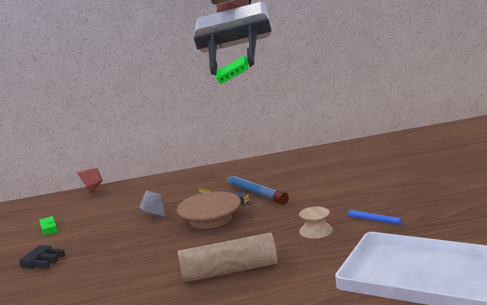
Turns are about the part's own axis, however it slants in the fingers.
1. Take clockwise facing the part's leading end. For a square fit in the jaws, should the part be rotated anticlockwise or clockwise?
Clockwise
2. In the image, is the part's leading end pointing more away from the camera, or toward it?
Toward
